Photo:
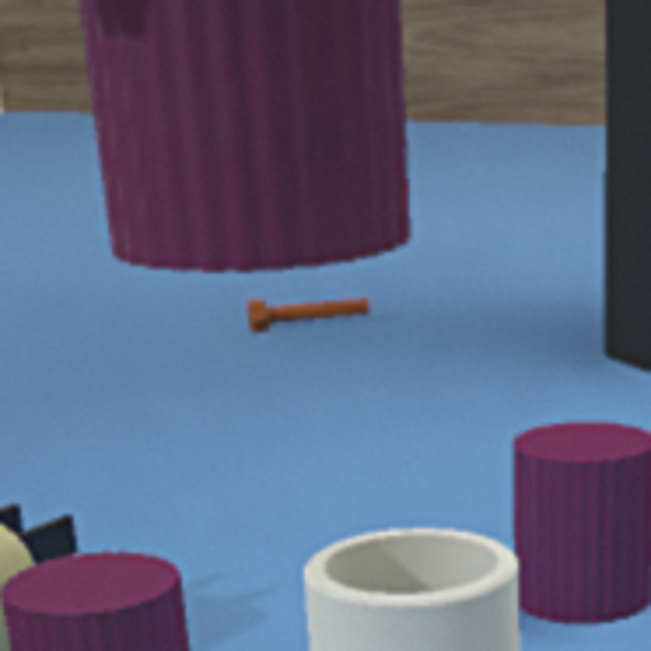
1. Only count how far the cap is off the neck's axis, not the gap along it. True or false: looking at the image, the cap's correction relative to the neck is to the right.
True
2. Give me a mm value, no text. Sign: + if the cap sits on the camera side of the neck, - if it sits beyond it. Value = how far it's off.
-14.4
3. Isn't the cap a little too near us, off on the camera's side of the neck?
No
